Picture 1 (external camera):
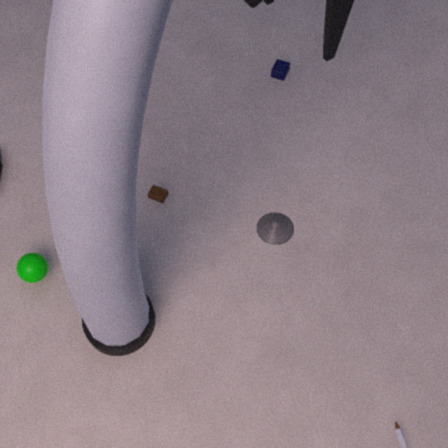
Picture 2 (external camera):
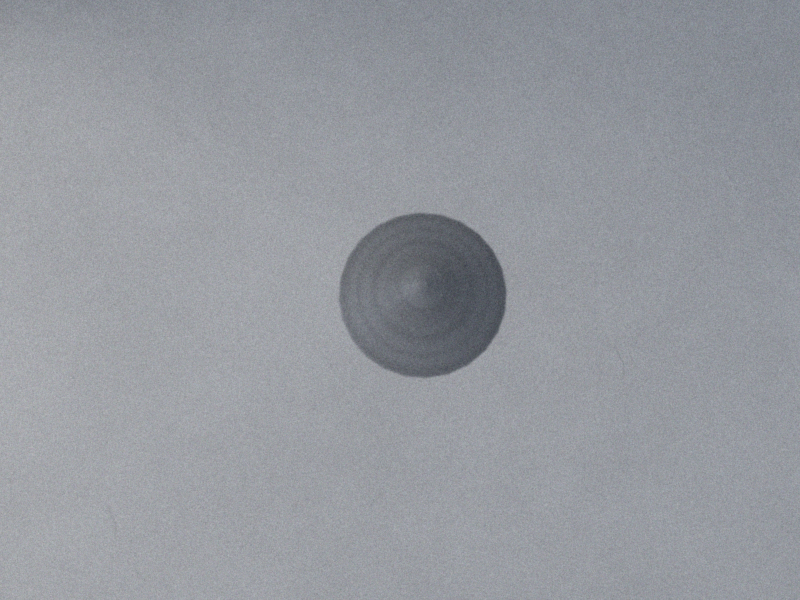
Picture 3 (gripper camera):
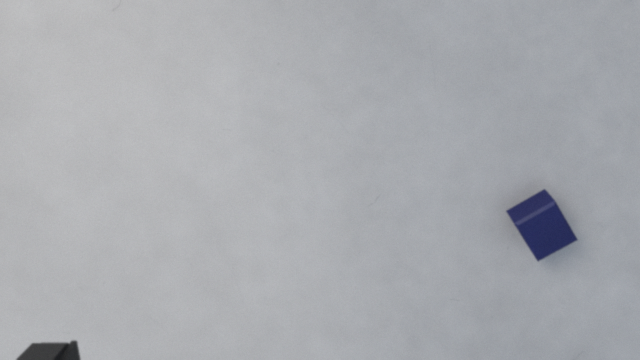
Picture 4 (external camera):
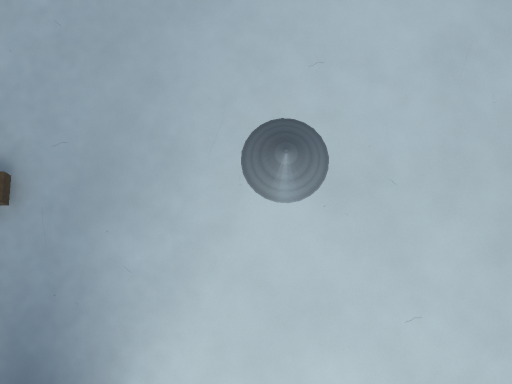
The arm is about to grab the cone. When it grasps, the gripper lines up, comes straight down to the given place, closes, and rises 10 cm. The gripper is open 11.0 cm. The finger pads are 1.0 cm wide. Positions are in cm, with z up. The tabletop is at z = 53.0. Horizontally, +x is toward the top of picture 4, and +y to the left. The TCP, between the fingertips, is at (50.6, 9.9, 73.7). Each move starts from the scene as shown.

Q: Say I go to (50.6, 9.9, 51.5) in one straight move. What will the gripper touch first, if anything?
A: The table

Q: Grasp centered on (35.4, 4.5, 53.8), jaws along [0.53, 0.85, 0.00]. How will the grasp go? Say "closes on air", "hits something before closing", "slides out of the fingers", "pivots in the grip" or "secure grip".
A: slides out of the fingers
